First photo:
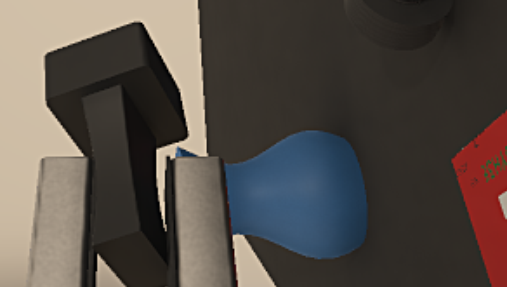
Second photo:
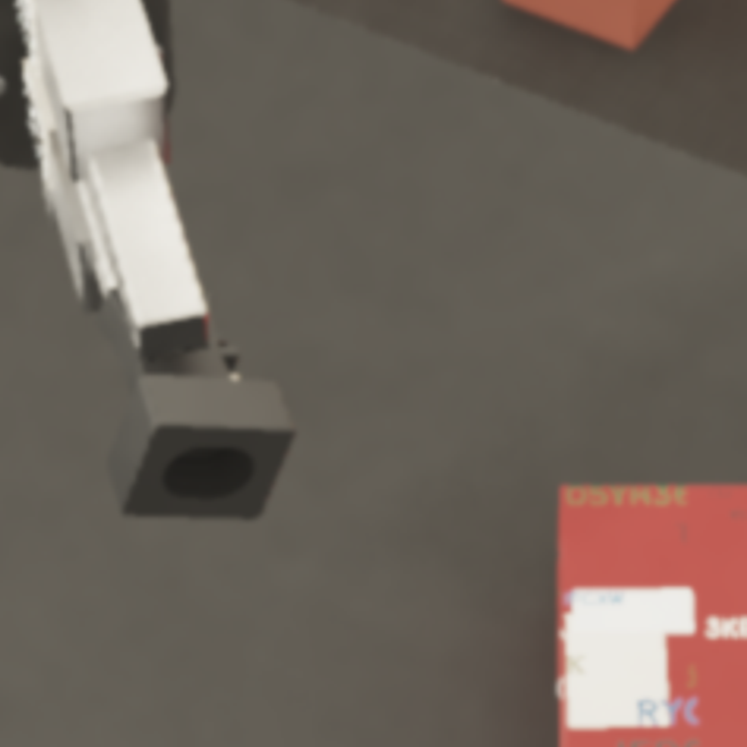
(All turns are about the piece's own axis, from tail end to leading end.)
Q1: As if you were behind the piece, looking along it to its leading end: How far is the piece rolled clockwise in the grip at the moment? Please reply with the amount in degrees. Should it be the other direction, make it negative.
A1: -21

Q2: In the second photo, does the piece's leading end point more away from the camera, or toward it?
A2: toward
